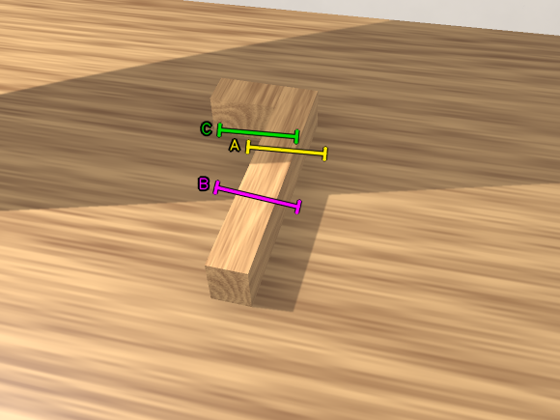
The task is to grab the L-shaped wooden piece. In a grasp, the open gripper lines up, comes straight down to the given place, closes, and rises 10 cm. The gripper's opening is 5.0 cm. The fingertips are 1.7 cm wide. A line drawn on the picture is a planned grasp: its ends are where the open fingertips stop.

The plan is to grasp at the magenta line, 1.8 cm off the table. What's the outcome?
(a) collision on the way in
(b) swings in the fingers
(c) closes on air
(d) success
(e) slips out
d
